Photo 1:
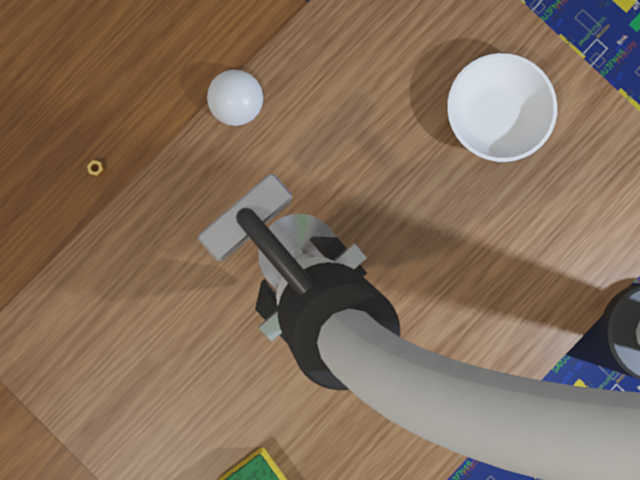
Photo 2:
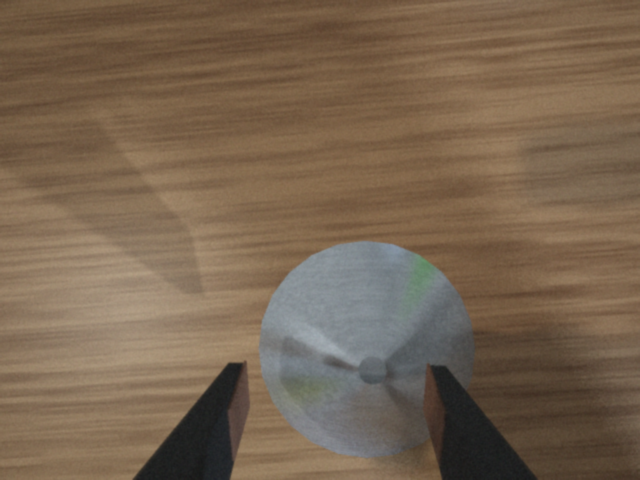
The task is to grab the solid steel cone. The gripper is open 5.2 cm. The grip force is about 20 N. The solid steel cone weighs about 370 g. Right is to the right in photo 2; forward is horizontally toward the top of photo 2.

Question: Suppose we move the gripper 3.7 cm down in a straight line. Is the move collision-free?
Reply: No.
